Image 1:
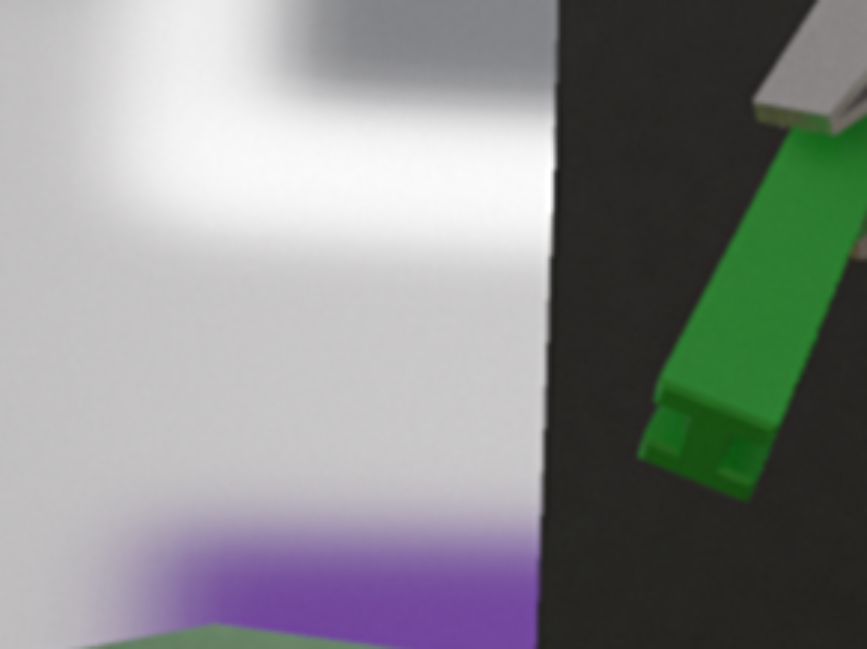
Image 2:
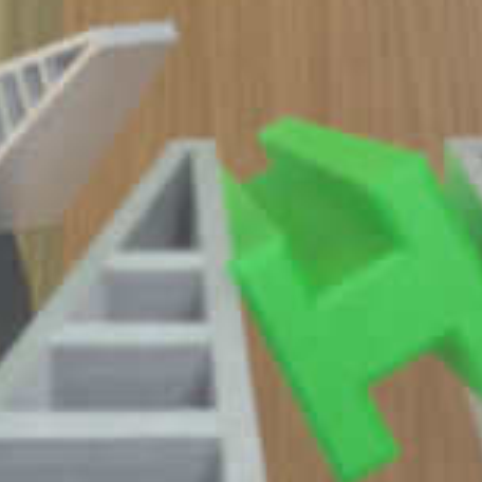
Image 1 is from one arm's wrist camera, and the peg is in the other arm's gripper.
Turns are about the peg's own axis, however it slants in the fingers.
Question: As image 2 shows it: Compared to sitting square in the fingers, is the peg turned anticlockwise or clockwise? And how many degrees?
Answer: 28° anticlockwise
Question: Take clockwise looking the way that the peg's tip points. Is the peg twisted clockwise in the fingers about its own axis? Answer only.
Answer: No
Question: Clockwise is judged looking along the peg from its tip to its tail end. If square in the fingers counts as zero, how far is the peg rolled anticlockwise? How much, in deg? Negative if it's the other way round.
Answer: -28
